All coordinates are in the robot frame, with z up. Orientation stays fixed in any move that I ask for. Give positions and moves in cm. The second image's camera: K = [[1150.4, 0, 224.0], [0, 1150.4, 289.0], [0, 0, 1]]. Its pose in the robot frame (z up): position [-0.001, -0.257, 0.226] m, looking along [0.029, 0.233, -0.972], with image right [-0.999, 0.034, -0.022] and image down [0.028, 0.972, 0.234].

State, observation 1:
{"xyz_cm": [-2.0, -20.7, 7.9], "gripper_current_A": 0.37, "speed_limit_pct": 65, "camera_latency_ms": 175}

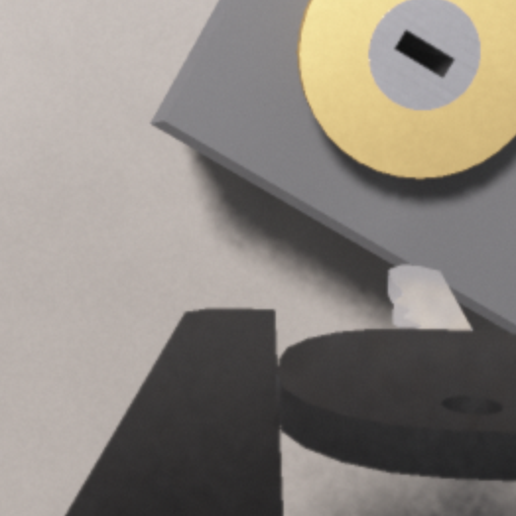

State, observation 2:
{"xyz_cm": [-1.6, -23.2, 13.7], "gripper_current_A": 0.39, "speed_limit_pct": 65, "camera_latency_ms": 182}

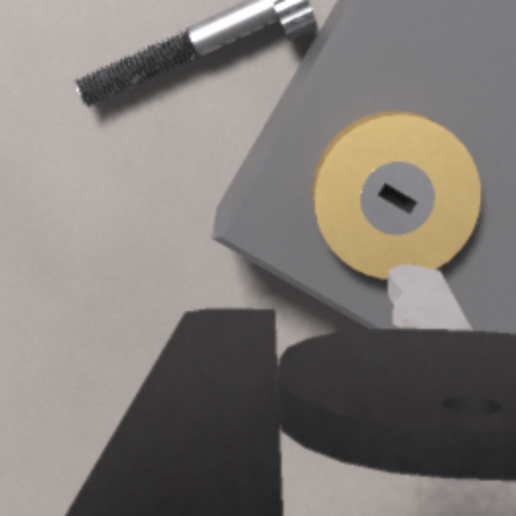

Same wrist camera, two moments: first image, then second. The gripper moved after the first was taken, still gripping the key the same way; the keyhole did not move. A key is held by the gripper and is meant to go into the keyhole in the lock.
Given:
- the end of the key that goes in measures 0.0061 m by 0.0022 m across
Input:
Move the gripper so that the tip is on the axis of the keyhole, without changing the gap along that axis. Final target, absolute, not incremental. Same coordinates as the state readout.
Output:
[-2.2, -23.1, 13.7]

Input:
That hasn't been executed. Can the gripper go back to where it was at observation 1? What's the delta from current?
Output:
[-0.4, 2.5, -5.8]
